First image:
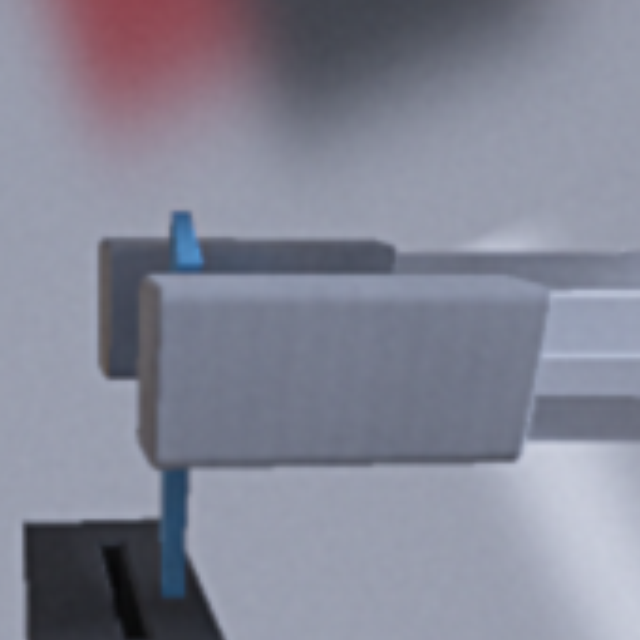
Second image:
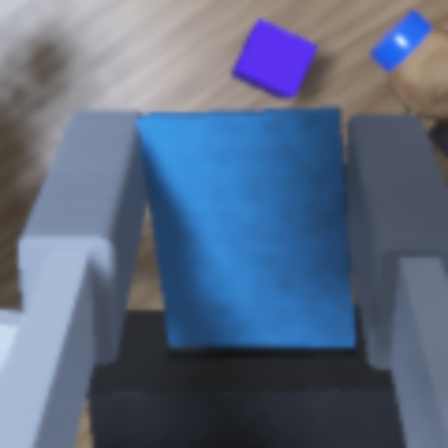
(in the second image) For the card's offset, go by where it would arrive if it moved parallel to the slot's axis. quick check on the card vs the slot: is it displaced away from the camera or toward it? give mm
toward the camera, 5.2 mm

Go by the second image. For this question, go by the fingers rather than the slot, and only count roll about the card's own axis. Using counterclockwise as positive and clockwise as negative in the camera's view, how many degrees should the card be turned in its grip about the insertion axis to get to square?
+8°

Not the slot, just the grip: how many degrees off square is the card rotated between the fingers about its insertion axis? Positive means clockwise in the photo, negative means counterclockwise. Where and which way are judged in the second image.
8°

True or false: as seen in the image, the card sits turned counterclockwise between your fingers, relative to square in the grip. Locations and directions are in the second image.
False

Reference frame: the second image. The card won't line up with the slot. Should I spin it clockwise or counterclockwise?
Spin it 8° counterclockwise.

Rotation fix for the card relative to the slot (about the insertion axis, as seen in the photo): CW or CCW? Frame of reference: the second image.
CCW

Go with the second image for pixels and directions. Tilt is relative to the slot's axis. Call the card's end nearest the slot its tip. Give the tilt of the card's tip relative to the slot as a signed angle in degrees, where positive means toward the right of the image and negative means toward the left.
+3°

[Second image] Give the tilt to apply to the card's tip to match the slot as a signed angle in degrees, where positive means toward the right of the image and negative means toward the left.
-3°

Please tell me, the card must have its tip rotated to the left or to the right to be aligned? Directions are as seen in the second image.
To the left.
